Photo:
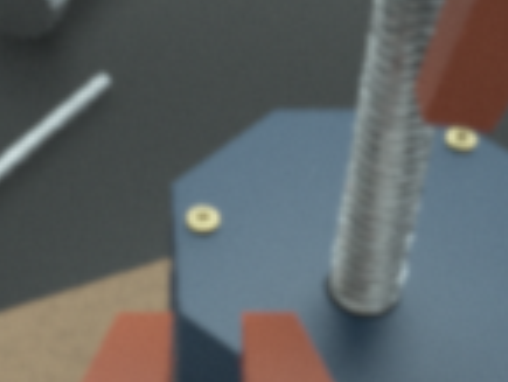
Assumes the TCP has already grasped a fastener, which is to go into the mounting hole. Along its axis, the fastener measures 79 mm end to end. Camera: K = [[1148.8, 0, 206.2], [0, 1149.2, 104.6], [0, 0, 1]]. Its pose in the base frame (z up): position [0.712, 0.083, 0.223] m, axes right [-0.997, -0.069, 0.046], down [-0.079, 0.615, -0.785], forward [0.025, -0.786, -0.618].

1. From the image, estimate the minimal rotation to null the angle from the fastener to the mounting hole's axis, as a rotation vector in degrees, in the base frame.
[0, 0, 0]
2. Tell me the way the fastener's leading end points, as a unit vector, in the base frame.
[0.00, 0.00, -1.00]
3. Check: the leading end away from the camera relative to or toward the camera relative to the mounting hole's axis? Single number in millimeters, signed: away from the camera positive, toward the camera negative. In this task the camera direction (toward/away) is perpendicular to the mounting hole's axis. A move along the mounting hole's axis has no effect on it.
+0.1
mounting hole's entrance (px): (362, 289)
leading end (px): (364, 288)
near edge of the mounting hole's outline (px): (357, 317)
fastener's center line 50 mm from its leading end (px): (411, 43)
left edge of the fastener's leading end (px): (330, 281)
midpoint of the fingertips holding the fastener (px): (427, 42)
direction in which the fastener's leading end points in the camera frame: [-0.05, 0.78, 0.62]
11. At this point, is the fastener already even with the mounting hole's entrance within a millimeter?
yes
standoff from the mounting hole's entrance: 0.2 mm
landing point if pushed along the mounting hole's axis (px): (364, 289)
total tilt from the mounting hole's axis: 0°
